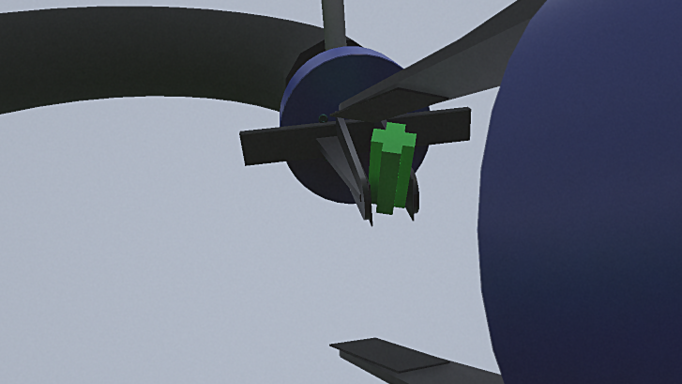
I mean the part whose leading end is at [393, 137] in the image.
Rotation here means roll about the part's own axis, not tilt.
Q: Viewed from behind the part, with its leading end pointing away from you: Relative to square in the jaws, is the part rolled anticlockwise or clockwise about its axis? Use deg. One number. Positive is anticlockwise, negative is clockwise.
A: 18

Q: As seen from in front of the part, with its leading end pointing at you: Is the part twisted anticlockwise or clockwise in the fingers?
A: Clockwise

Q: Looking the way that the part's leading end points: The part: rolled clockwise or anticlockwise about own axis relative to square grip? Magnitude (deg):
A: 18° anticlockwise

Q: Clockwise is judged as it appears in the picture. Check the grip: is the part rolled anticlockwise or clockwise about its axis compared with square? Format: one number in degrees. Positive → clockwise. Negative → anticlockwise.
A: 18
